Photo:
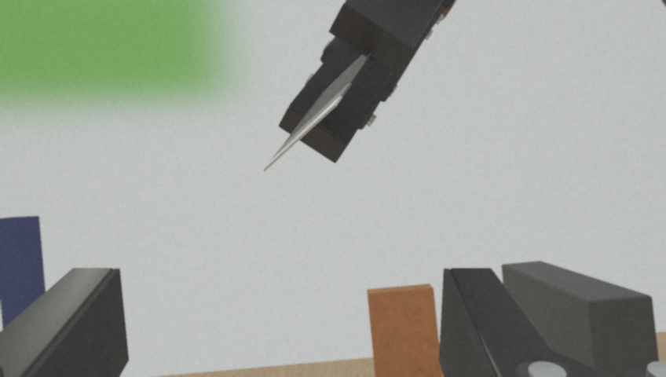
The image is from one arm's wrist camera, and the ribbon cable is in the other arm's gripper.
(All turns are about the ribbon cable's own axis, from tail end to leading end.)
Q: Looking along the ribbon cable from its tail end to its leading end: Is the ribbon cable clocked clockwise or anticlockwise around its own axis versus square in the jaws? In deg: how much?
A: Anticlockwise, 13°

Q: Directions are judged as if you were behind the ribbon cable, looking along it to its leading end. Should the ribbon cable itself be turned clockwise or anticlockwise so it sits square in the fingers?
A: Clockwise

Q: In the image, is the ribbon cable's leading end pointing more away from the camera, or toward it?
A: Toward

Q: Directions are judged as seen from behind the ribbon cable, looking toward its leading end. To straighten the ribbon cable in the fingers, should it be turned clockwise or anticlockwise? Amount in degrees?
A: Clockwise, 13°
